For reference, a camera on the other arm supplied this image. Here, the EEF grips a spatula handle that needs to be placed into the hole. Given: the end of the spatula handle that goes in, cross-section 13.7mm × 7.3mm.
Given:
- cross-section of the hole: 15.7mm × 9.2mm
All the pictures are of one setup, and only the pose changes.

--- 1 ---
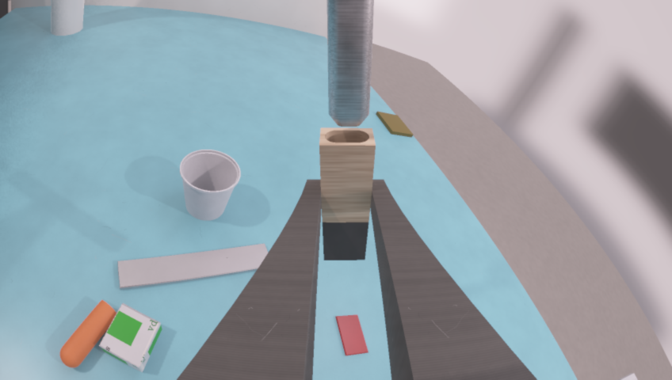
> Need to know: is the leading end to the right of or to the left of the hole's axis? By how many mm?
0.5 mm right
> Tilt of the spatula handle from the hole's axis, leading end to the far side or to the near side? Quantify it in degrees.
0.2° to the far side
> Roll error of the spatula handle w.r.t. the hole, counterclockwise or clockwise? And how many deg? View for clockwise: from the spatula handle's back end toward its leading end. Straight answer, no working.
0.0°

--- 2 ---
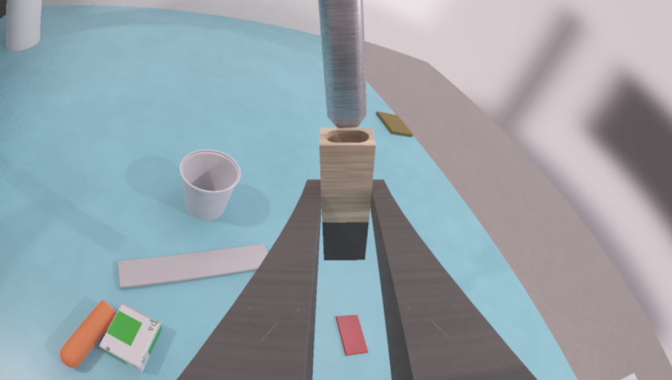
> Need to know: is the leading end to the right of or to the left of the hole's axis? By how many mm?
0.1 mm right
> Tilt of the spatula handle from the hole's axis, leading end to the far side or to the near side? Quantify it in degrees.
3.5° to the near side
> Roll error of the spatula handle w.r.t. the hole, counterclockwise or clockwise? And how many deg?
0.0°

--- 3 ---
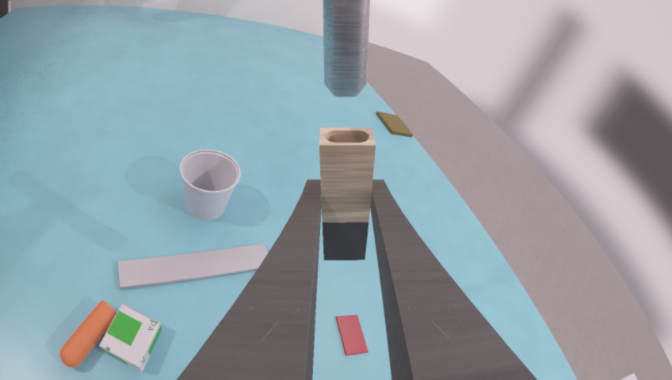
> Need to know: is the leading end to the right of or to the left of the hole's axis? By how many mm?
0.8 mm left
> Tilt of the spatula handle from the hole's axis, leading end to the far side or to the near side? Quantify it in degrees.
0.3° to the far side
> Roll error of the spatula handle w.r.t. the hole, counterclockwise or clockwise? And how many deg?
0.0°
